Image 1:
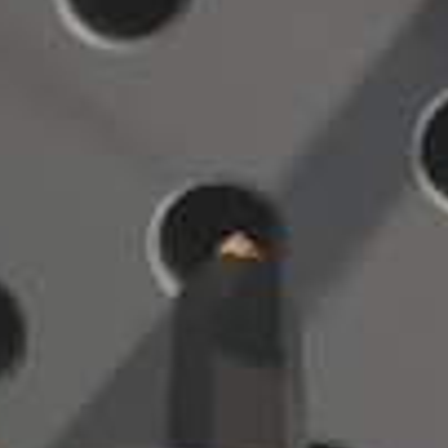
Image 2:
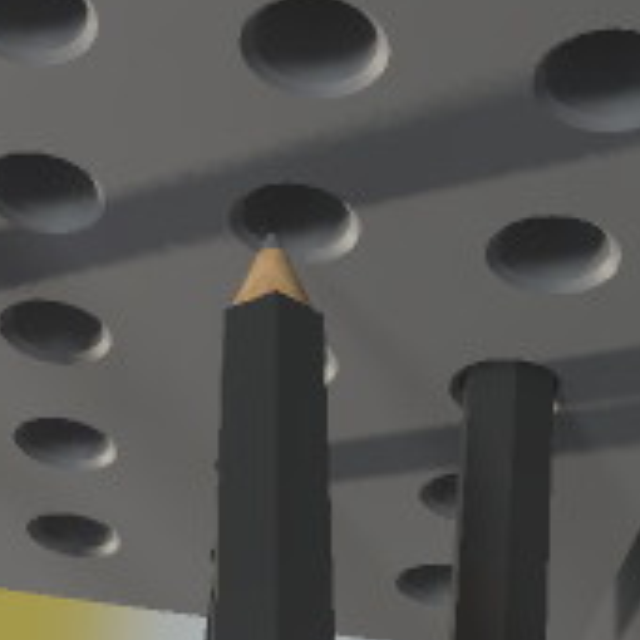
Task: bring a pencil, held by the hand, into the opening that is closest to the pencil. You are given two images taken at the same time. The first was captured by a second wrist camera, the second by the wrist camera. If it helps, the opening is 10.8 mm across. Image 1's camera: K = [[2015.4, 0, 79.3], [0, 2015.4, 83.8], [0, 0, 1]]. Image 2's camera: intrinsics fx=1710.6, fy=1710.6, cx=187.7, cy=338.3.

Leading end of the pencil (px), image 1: [237, 238]
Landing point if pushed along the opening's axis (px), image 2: [274, 223]
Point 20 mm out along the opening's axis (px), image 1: [215, 277]
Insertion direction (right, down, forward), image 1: [0.07, -0.05, 1.00]
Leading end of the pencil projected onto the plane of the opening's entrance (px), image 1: [237, 235]
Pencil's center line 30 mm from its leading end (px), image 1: [237, 397]
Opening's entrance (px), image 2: [294, 224]

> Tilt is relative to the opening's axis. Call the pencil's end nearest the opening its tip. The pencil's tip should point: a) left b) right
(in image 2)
b
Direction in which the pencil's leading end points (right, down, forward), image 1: [0.07, -0.33, 0.94]
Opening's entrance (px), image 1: [217, 244]
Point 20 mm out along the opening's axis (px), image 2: [270, 399]
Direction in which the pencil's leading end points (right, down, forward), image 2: [0.04, -0.67, 0.74]

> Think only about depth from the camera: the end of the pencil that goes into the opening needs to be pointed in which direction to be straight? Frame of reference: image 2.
Toward the camera

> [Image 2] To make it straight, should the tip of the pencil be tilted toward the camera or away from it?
The tip should be tilted 15° toward the camera.
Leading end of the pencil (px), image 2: [272, 237]
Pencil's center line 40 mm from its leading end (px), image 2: [272, 552]

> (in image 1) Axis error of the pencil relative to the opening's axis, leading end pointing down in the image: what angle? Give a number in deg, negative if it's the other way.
-16
